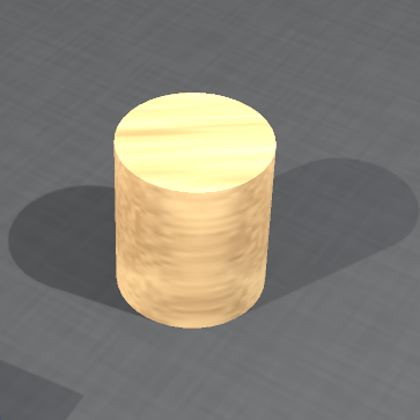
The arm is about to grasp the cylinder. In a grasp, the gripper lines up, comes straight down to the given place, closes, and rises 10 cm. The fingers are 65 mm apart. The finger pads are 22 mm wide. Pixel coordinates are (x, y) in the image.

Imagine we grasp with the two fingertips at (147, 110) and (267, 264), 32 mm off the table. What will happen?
It's held firmly, and lifts cleanly.
